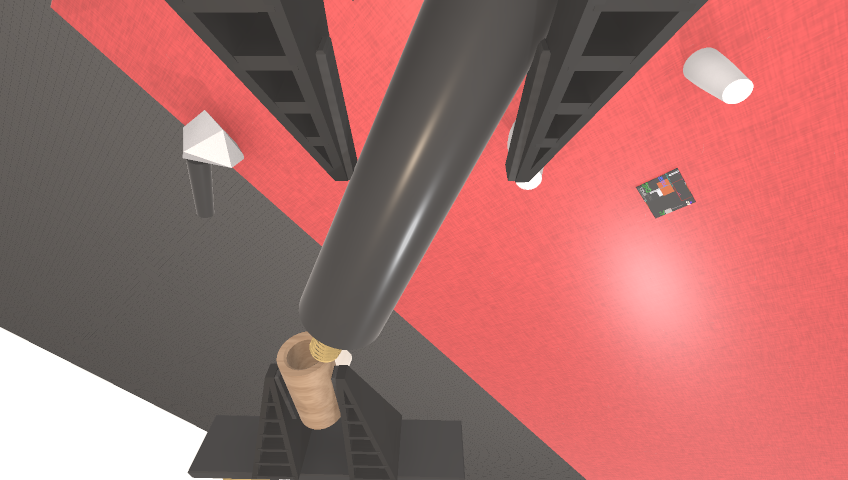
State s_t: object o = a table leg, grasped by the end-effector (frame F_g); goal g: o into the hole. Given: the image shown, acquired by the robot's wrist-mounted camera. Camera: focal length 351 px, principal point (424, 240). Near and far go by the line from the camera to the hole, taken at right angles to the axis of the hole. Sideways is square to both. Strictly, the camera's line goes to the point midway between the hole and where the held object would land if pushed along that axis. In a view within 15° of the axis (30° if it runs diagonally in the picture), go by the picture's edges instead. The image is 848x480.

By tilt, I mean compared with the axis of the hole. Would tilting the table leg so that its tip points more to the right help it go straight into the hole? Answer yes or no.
yes

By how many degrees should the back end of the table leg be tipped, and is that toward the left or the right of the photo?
22°, toward the left.

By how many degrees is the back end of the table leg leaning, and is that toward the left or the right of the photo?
22°, toward the right.

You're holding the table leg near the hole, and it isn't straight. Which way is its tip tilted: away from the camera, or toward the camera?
away

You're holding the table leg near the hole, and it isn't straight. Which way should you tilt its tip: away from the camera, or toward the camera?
toward

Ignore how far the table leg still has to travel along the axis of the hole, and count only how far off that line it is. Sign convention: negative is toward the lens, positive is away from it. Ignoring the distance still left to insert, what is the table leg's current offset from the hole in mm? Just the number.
-3

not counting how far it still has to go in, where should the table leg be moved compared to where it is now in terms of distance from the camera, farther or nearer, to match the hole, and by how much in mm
farther, 3 mm

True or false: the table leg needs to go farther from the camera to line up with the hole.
True

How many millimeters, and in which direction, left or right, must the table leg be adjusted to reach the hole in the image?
6 mm, left

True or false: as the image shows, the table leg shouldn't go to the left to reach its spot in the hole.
False

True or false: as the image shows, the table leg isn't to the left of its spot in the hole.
True
